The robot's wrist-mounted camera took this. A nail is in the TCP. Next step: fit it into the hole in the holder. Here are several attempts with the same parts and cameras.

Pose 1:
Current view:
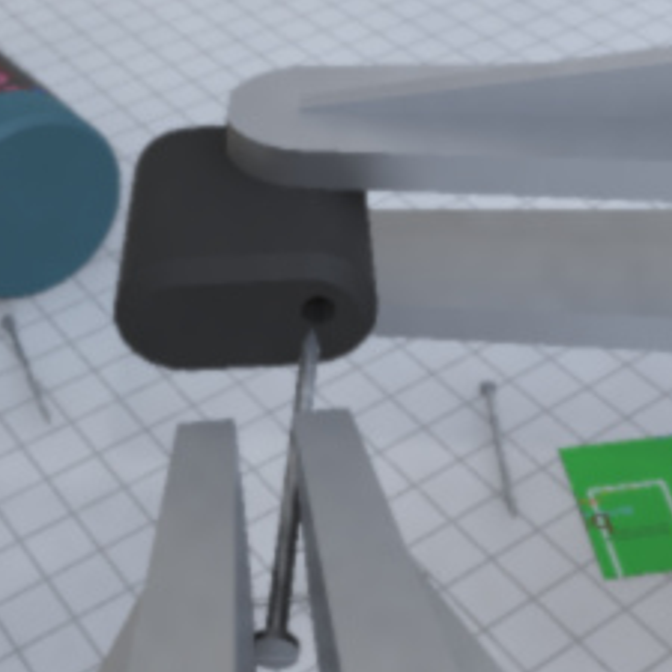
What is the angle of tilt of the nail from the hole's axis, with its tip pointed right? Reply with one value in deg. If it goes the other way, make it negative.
6
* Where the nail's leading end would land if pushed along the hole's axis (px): (311, 319)

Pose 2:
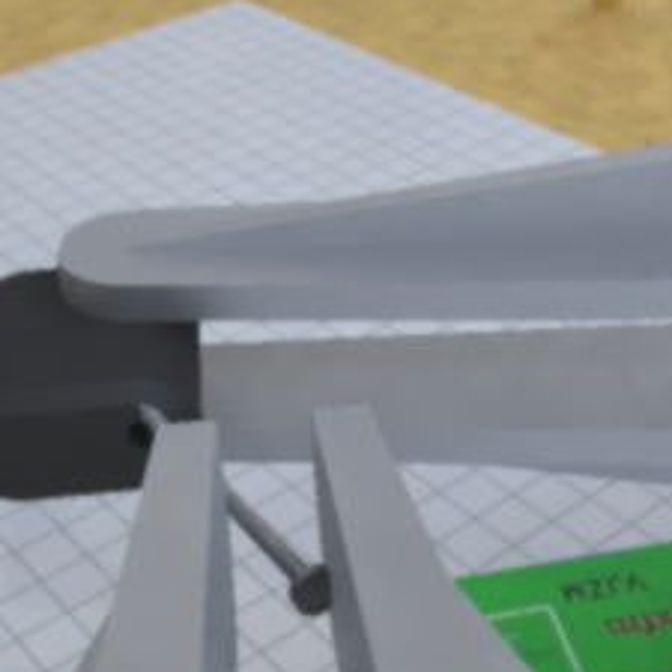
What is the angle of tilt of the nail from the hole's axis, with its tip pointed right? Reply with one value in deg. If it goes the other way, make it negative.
-21
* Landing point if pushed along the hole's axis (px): (140, 391)

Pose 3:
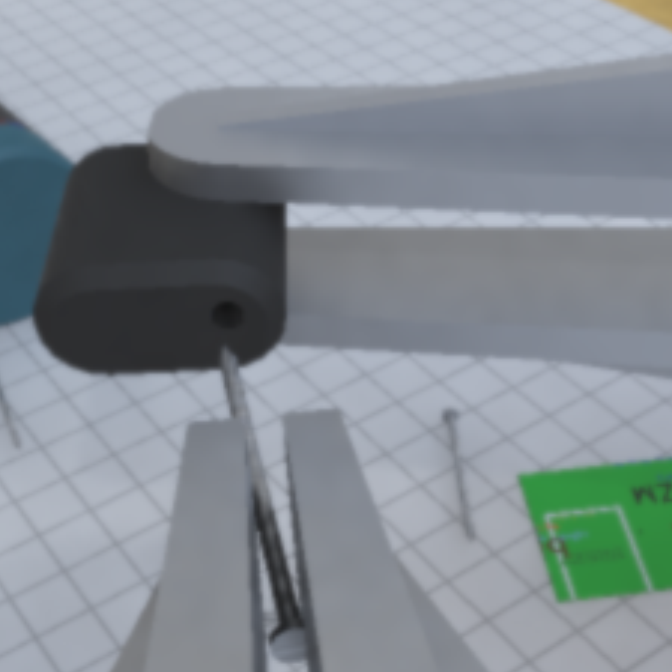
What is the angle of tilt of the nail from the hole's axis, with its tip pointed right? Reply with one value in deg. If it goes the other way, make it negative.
-10
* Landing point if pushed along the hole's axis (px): (226, 307)

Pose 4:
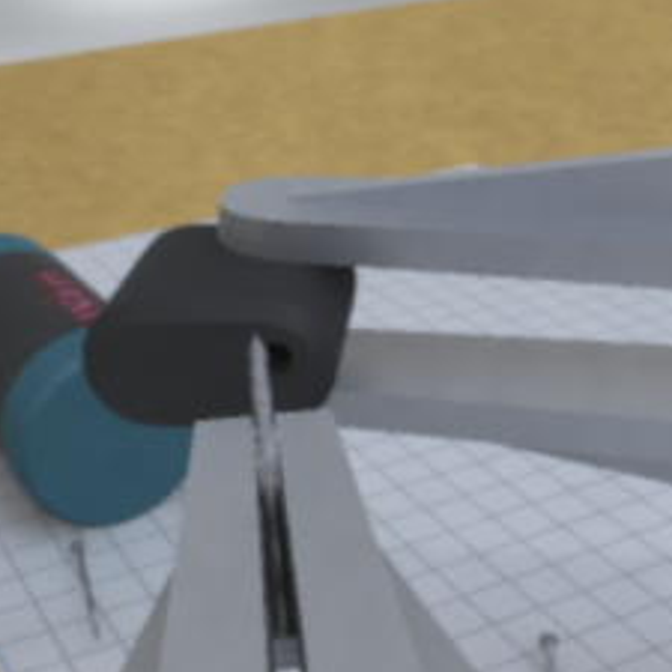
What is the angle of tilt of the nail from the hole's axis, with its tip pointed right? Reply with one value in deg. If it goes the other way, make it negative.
-16
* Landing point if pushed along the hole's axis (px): (258, 329)

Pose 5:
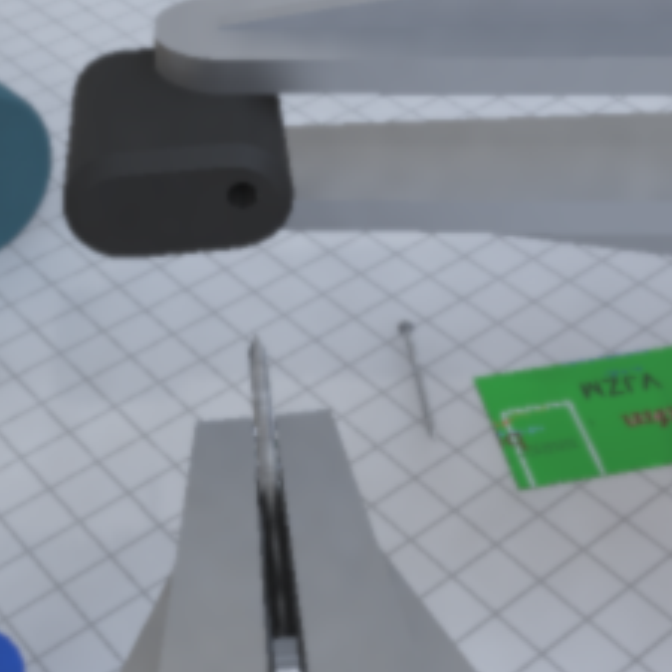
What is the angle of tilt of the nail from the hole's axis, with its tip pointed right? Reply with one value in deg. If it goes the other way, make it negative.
0
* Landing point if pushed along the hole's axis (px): (242, 195)
